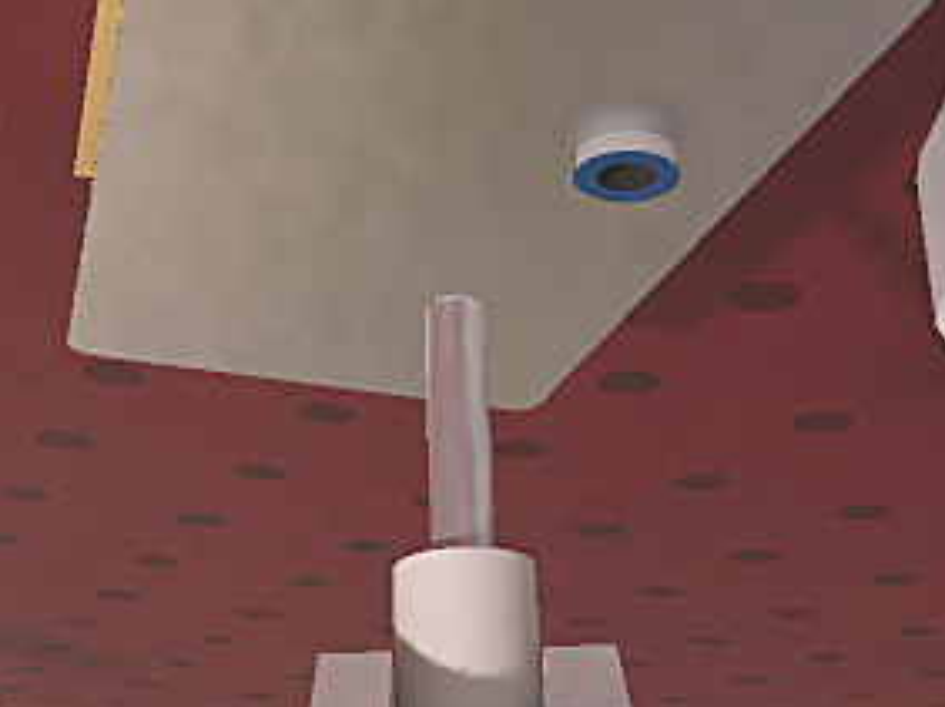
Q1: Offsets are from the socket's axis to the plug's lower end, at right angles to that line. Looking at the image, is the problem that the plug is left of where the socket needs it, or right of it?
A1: It's left of it.
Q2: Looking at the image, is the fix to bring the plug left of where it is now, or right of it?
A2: The fix is to bring it right.
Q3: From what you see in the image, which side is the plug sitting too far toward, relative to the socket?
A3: The left
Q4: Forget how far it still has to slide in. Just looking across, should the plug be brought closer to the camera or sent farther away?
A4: farther away
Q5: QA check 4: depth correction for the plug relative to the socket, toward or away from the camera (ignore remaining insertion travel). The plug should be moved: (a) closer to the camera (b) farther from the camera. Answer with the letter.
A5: b
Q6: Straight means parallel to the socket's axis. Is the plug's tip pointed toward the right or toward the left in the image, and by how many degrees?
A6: Toward the left, 4°
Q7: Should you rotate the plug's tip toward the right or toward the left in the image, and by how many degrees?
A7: Toward the right, 4°
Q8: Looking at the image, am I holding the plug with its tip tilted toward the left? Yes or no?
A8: Yes
